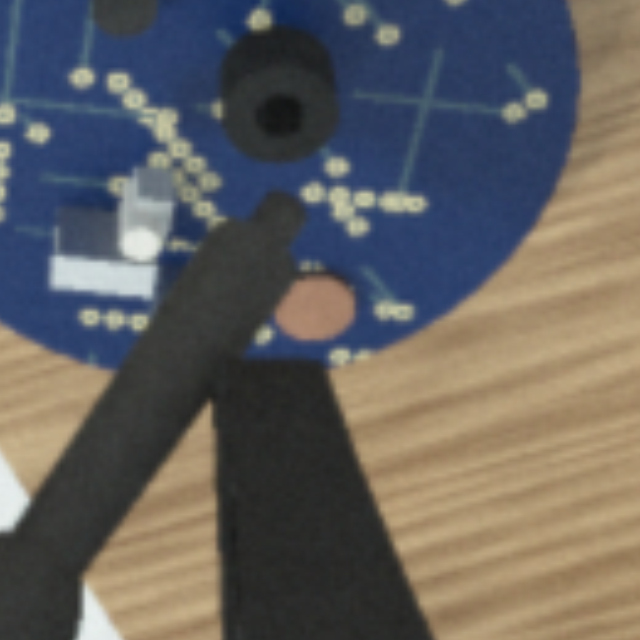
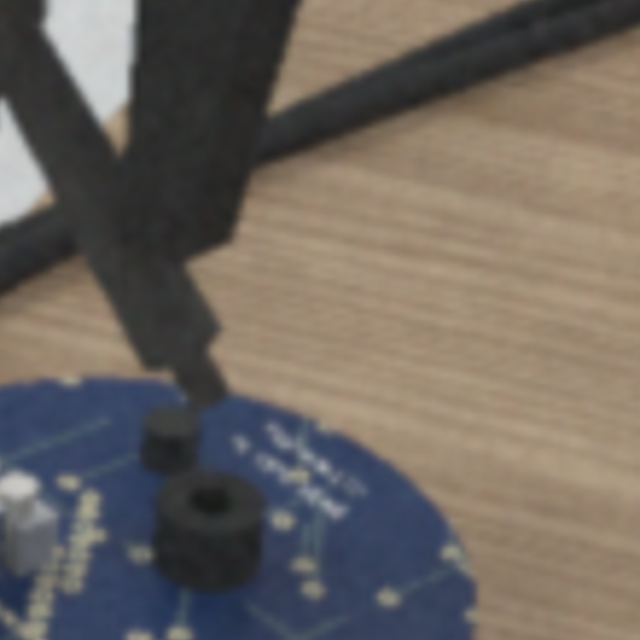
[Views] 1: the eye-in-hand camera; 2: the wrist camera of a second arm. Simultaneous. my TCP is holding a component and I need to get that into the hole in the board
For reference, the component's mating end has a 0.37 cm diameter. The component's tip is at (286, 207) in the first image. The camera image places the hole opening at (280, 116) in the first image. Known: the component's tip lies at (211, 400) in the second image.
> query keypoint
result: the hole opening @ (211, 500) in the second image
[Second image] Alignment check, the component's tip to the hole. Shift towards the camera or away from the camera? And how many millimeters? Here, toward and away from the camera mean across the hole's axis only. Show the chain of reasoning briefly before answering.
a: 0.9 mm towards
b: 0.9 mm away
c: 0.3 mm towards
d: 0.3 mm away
The second image: tip at (211, 400), hole at (211, 500)
The first image: tip at (286, 207), hole at (280, 116)
Let g be the gap along the axis, d the offset away from the second image's camera, and s the offset to the right in the second image
s ≈ -0.8 mm
In the second image it looks 8.1 mm out along the axis: 0.83 g + 0.56 d = 8.1
In the first image it looks 6.9 mm out along the axis: 0.57 g - 0.7 d - 0.43 s = 6.9
Solving: g = 10.4 mm, d = -0.9 mm
=> b
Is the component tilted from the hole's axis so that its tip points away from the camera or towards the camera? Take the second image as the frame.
Towards
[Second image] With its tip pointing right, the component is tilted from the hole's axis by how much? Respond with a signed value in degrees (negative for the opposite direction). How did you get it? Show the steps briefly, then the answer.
Tip at (211, 400)
30 mm back along its center line: (35, 84)
If it were straight, that would be at (242, 69)
The difference has a component of 207.4 px left
At about 12.84 px/mm, that's 207.4 / 12.84 = 16.2 mm
Its back end leans asin(16.2 / 30) = 33° that way, so its tip points right
=> 33
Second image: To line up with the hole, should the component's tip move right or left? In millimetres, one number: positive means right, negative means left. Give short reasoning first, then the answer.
Tip at (211, 400), hole at (211, 500)
Gap along the axis ≈ 10.4 mm
Pushed straight in, it lands at (201, 505)
Its miss has a component of 9.2 px left
Scale that way ≈ 11.97 px/mm
Offset = 9.2 / 11.97 = 0.8 mm
=> 0.8
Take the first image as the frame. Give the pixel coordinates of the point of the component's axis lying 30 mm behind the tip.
(74, 513)
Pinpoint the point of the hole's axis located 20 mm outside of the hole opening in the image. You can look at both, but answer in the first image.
(296, 276)
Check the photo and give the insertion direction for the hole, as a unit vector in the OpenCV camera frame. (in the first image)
[0.00, -0.60, 0.80]
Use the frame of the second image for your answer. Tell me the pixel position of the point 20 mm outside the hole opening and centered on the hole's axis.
(230, 294)
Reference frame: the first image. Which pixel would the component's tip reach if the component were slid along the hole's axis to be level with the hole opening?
(279, 128)
